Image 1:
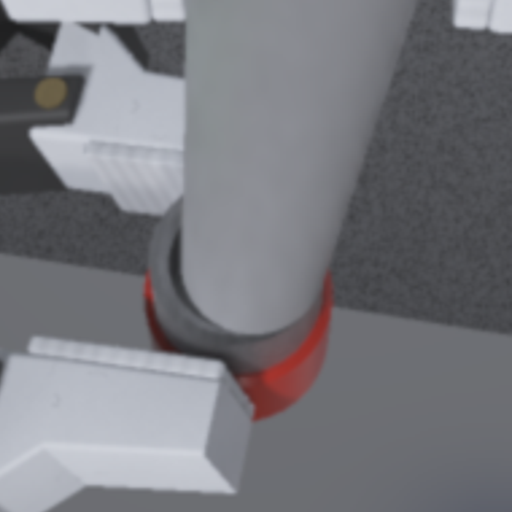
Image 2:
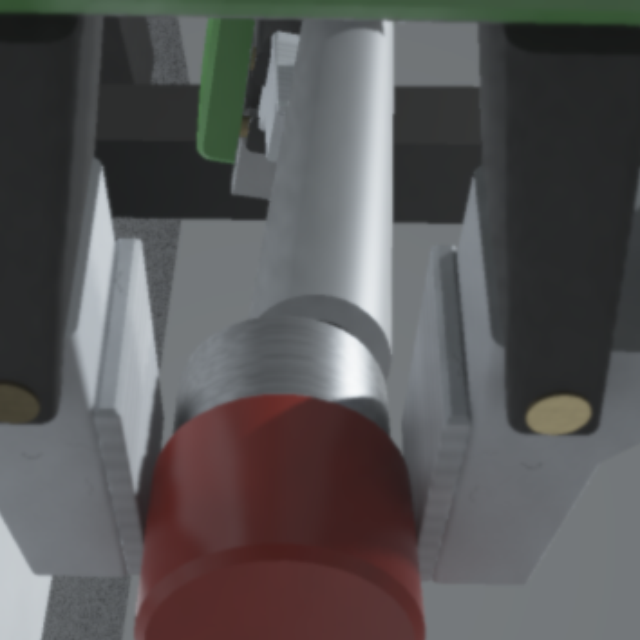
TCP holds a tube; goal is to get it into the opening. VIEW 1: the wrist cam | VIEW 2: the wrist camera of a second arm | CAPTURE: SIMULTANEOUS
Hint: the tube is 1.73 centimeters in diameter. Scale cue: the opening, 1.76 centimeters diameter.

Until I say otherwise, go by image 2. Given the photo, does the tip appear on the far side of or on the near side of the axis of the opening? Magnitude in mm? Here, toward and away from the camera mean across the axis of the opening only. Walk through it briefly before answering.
Image 2: tip at (316, 359), opening at (281, 402)
Image 1: tip at (253, 262), opening at (237, 258)
Let g be the gap along the axis, d the offset away from image 2's camera, and s the offset to the right in image 2
s ≈ 4.0 mm
In image 2 it looks 5.0 mm out along the axis: 0.64 g - 0.76 d + 0.02 s = 5.0
In image 1 it looks 2.0 mm across the axis (right is positive): 0.96 d - 0.28 s = 2.0
Solving: g = 11.5 mm, d = 3.3 mm
Answer: far side, 3.3 mm

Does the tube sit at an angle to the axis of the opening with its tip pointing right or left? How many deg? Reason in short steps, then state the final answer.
Tip at (316, 359)
50 mm back along its center line: (334, 170)
If it were straight, that would be at (311, 148)
The difference has a component of 23.1 px right
At about 6.74 px/mm, that's 23.1 / 6.74 = 3.4 mm
Its tail end leans asin(3.4 / 50) = 4° that way, so its tip points left
Answer: left, 4°

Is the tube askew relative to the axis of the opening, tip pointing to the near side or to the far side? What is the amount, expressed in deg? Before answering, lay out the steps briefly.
Tip at (316, 359)
50 mm back along its center line: (334, 170)
If it were straight, that would be at (311, 148)
The difference has a component of 21.5 px to the far side
At about 6.29 px/mm, that's 21.5 / 6.29 = 3.4 mm
Its tail end leans asin(3.4 / 50) = 4° that way, so its tip points to the near side
Answer: near side, 4°

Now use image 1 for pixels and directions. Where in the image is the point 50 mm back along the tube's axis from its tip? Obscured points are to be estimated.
(277, 123)

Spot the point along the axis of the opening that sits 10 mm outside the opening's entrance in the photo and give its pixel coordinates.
(235, 230)

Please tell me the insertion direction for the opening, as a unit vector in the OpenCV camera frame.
[-0.03, 0.49, 0.87]

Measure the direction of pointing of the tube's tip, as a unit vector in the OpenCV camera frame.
[-0.08, 0.42, 0.91]

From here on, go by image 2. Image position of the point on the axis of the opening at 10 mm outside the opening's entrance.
(282, 345)

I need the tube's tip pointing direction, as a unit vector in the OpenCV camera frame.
[-0.08, 0.69, -0.72]

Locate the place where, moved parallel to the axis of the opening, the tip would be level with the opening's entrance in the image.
(318, 424)

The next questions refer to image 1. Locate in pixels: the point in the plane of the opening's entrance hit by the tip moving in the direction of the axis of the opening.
(254, 292)
